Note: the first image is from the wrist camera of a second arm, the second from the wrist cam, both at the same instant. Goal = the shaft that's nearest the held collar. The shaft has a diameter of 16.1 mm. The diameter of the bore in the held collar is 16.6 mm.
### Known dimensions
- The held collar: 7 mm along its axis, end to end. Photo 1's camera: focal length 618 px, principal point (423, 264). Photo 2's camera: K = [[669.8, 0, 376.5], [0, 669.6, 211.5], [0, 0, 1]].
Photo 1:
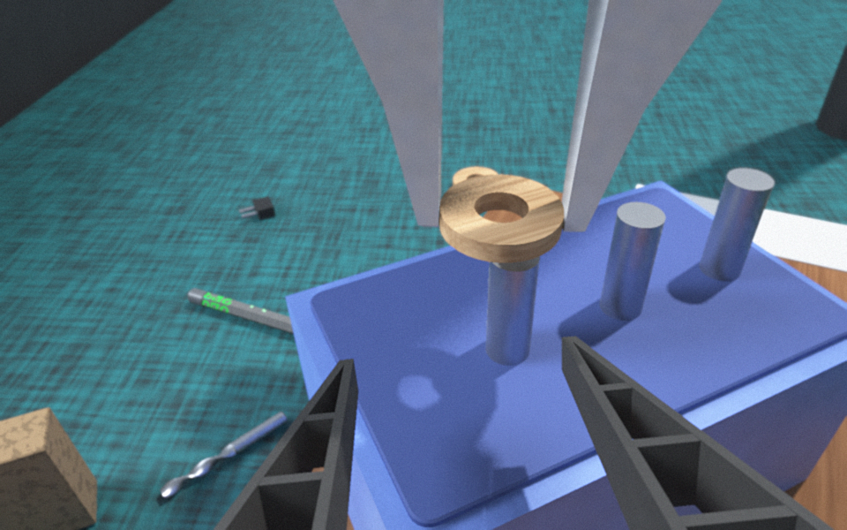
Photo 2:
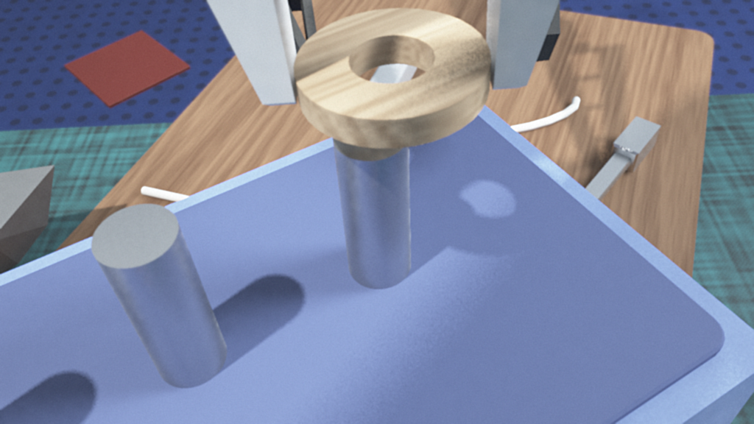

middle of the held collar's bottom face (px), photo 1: (499, 225)
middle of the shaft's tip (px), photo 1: (514, 255)
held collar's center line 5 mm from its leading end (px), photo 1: (501, 211)
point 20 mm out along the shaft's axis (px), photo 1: (518, 203)
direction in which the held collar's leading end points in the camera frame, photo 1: [0.01, 0.77, 0.64]
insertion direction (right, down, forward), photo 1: [0.03, 0.78, 0.62]
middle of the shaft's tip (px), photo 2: (370, 135)
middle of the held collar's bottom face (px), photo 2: (393, 87)
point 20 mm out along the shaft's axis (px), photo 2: (364, 54)
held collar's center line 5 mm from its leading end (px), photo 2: (391, 66)
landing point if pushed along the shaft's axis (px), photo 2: (395, 134)
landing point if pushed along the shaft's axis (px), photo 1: (498, 255)

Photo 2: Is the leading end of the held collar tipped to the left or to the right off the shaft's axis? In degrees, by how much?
1 degree right

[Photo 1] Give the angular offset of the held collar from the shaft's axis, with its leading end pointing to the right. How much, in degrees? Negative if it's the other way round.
-1

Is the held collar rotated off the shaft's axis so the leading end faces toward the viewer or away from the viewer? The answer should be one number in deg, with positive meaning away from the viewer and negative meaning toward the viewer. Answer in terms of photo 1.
+1

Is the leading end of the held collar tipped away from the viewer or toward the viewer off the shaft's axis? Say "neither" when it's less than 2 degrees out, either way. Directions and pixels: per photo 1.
neither
